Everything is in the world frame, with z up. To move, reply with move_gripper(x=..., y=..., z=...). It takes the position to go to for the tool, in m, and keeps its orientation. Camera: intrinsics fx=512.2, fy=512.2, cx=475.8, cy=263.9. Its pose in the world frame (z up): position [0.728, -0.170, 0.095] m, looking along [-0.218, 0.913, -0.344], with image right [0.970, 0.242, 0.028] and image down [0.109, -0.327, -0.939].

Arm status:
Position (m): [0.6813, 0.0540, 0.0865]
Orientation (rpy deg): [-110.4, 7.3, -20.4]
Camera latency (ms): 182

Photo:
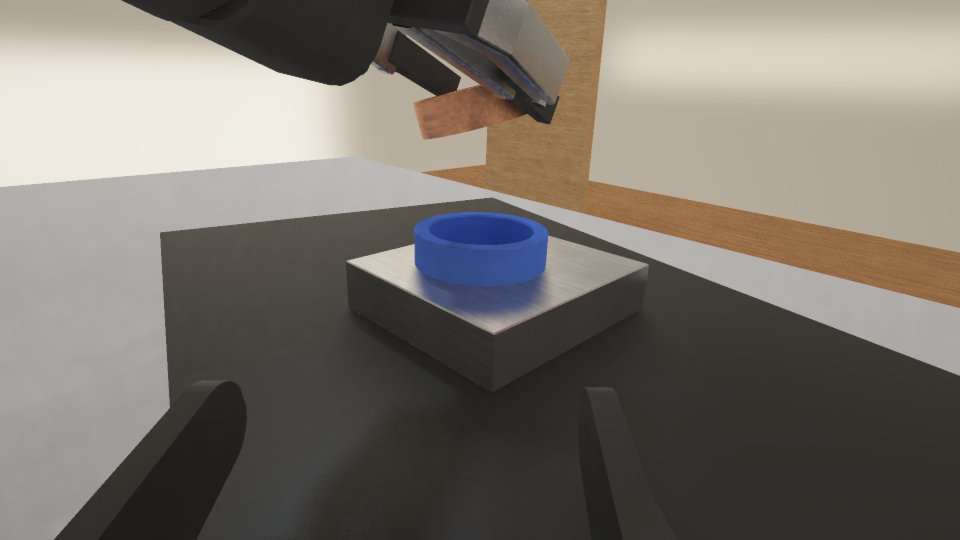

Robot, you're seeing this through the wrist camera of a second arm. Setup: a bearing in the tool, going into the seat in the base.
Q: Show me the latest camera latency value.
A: 182 ms
